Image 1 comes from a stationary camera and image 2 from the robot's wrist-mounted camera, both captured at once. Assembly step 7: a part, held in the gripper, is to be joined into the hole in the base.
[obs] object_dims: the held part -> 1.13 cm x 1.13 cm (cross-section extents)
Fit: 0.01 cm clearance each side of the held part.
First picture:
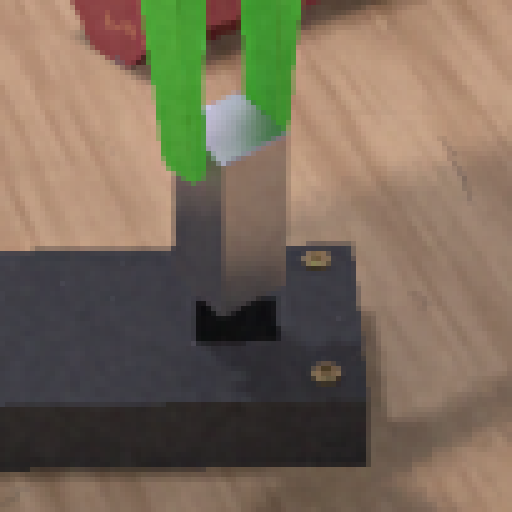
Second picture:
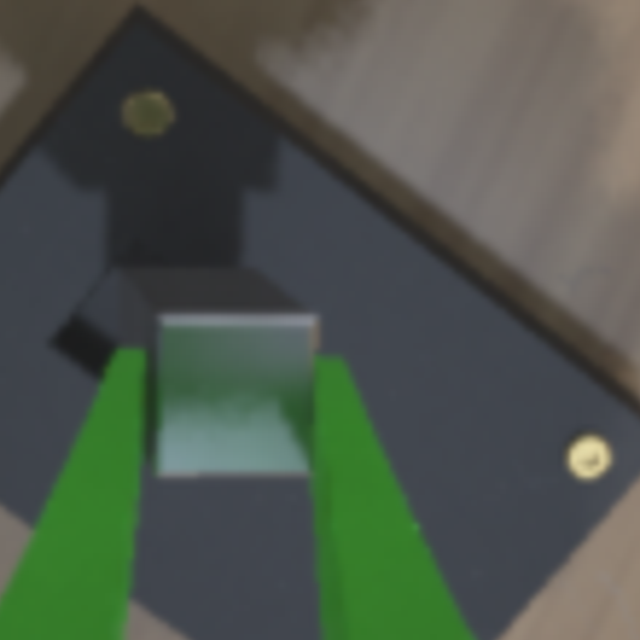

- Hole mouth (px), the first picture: (236, 319)
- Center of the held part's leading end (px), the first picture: (229, 280)
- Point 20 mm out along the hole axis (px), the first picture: (234, 197)
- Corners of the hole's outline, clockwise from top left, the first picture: (195, 298), (275, 297), (278, 340), (196, 342)
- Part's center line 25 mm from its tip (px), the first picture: (230, 143)
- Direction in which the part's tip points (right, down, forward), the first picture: [0.04, 0.78, 0.63]
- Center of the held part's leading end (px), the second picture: (185, 334)
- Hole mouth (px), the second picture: (144, 332)
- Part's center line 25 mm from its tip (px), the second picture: (230, 389)
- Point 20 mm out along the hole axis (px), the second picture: (145, 411)
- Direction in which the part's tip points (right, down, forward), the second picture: [-0.21, -0.06, 0.98]
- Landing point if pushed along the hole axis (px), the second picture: (183, 301)
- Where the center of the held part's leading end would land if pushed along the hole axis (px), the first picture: (230, 335)
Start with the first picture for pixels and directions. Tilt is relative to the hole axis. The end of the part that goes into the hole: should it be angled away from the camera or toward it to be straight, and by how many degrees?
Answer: Toward the camera, 11°
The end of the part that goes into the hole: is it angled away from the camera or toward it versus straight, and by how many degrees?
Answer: Away from the camera, 11°
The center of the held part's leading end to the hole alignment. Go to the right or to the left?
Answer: Right
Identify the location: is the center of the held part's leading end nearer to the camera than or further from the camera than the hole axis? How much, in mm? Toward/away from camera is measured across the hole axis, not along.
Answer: Nearer, 4.3 mm
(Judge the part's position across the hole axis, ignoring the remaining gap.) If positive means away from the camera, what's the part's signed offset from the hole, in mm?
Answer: -4.3 mm
